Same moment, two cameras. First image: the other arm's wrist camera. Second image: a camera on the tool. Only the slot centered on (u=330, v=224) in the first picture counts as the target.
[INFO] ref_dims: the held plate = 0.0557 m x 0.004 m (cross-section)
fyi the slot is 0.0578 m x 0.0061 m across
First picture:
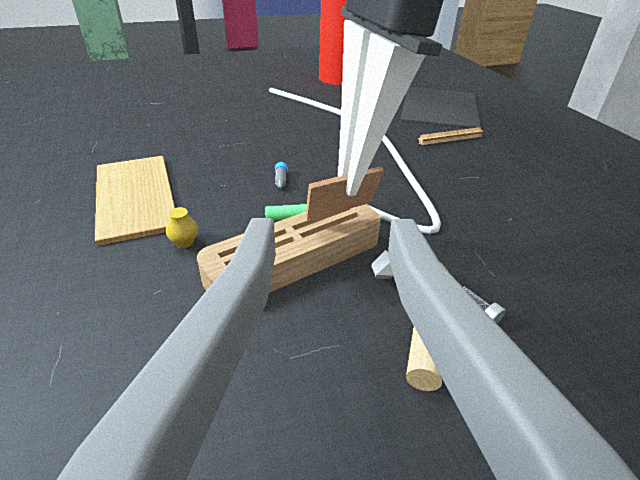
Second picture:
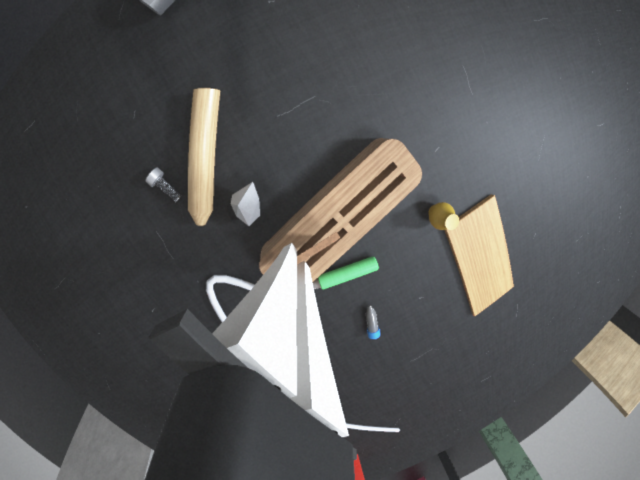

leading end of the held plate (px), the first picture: (338, 209)
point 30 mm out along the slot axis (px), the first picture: (332, 193)
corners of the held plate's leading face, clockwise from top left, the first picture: (305, 216), (369, 199), (371, 203), (306, 220)
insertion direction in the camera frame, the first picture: [-0.02, 0.79, 0.62]
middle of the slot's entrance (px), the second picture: (308, 245)
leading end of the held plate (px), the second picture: (303, 258)
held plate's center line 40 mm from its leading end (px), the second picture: (298, 259)
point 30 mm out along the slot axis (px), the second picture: (313, 261)
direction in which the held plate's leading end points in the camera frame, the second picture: [0.01, 0.05, 1.00]
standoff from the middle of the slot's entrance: 11.8 mm
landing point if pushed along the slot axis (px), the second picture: (302, 251)
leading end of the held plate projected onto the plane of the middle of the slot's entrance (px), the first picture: (338, 221)

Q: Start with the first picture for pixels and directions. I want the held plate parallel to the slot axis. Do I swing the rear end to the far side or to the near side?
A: far side

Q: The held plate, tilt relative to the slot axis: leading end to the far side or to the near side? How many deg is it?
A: far side, 25°

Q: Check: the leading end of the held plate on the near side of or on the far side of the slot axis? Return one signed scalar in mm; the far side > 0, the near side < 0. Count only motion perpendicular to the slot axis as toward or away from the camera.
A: +4.8

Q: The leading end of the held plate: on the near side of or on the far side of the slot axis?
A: far side

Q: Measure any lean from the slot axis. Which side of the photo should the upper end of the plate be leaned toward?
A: The left.

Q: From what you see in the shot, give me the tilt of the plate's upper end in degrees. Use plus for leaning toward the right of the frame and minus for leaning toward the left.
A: 5°

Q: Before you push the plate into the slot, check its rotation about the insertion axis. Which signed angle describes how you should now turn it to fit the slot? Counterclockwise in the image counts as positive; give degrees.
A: +13°

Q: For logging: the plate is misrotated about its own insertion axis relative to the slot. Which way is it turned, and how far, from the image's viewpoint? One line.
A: clockwise 13 degrees

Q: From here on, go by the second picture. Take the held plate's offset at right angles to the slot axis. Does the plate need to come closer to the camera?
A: Yes.

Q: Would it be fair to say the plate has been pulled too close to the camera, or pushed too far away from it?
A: pushed

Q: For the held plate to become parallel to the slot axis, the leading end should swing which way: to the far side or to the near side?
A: near side

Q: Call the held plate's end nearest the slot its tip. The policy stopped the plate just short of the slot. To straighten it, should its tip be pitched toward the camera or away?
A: Its tip should be pitched toward the camera.
